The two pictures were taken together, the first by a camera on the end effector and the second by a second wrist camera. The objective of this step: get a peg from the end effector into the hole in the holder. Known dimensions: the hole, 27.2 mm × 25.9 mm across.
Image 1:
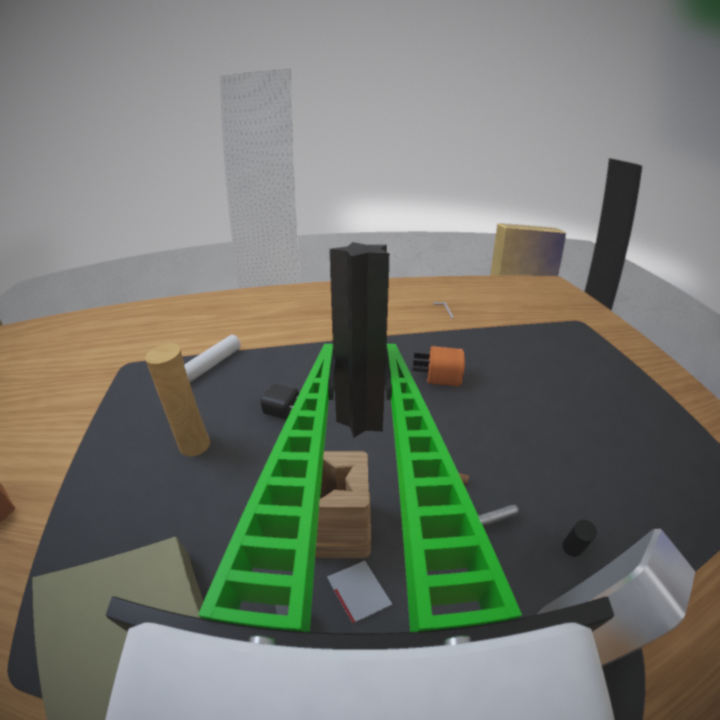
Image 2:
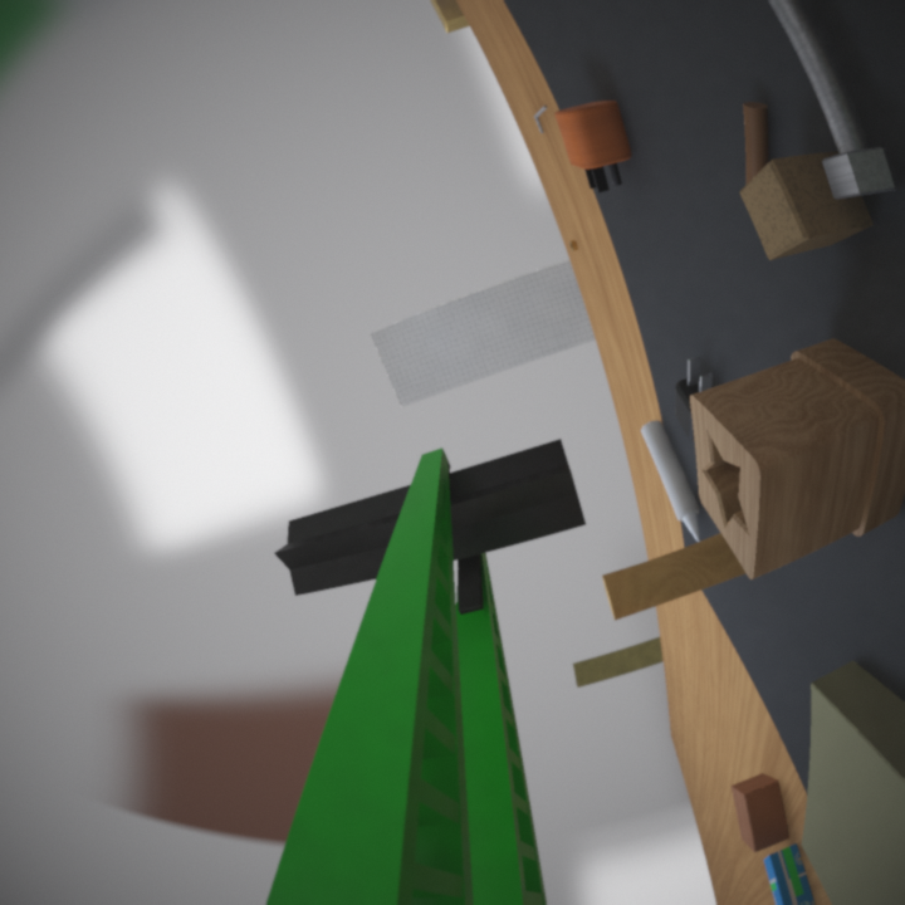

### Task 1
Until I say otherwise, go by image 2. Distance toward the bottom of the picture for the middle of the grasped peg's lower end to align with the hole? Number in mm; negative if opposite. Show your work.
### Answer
Leading end at x=574, y=484, hole at x=724, y=486
Gap along the axis ≈ 38.7 mm
Pushed straight in, it lands at x=720, y=434
Its miss has a component of 50.4 px toward the top of the picture
Scale that way ≈ 3.95 px/mm
Offset = 50.4 / 3.95 = 12.8 mm
Final answer: 12.8
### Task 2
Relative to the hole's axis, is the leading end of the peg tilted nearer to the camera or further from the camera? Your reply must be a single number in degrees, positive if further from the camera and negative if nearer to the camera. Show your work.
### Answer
Leading end at x=574, y=484
50 mm back along its center line: x=384, y=538
If it were straight, that would be at x=383, y=542
The difference has a component of 2.0 px further from the camera
At about 1.47 px/mm, that's 2.0 / 1.47 = 1.4 mm
Its back end leans asin(1.4 / 50) = 2° that way, so its leading end points nearer to the camera
Final answer: -2
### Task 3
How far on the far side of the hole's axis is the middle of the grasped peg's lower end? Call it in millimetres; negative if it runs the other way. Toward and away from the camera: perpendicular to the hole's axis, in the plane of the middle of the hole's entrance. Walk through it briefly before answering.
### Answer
Image 2: leading end at x=574, y=484, hole at x=724, y=486
Image 1: leading end at x=361, y=421, hole at x=330, y=477
Let g be the gap along the axis, d the offset away from image 2's camera, and s the offset downward in image 2
s ≈ -12.8 mm
In image 2 it looks 33.0 mm out along the axis: 0.94 g + 0.33 d + 0.02 s = 33.0
In image 1 it looks 16.0 mm across the axis (right is positive): -0.56 d - 0.83 s = 16.0
Solving: g = 38.7 mm, d = -9.6 mm
Final answer: -9.6
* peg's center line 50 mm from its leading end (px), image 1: x=361, y=320
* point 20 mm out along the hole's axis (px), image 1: x=328, y=451
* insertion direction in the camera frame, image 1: [0.00, 0.84, 0.54]
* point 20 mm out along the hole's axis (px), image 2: x=656, y=511
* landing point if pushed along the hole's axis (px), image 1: x=361, y=476
